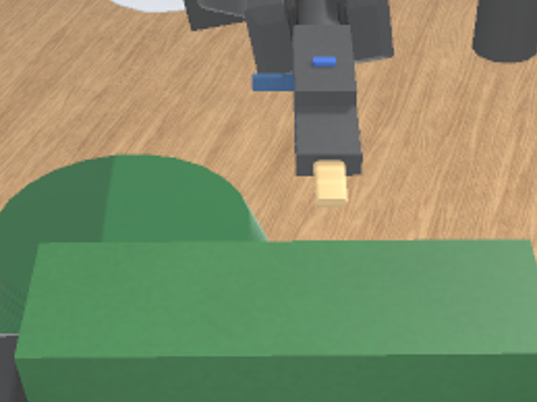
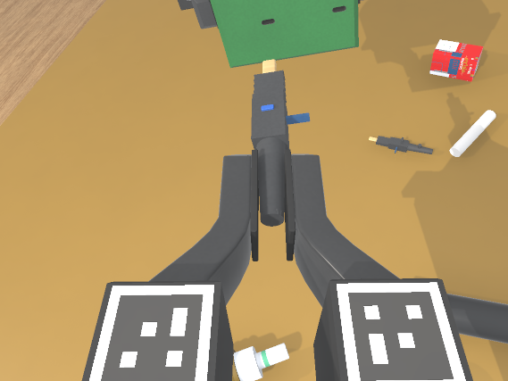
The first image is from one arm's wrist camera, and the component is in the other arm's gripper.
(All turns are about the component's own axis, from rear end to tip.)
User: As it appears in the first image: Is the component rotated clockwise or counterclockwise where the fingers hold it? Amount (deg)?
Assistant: clockwise, 10.4°
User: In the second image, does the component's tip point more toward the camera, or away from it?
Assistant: away
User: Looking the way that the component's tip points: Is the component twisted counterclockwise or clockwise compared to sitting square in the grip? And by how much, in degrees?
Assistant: counterclockwise, 10.4°
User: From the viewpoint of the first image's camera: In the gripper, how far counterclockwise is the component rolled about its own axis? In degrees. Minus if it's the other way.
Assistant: -10.4
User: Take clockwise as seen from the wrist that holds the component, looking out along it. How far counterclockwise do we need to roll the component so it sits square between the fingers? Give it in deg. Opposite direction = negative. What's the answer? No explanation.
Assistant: -10.4
